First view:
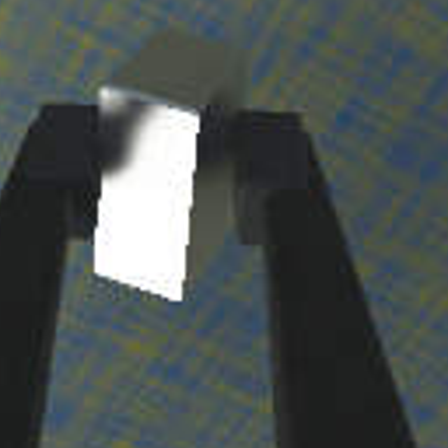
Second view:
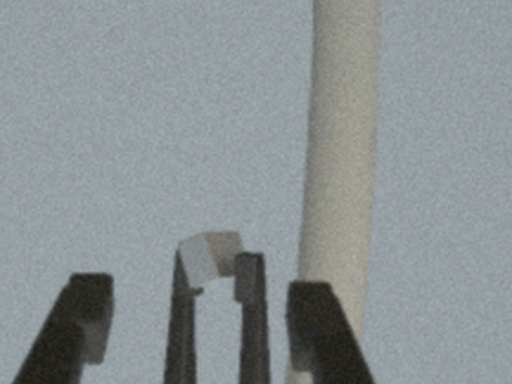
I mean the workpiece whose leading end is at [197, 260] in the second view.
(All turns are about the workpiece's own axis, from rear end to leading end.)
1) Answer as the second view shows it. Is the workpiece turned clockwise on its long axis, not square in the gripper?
No
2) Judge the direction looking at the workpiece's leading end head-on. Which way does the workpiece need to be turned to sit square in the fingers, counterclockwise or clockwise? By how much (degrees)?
23° clockwise
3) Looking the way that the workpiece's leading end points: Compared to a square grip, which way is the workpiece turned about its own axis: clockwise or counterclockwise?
Clockwise
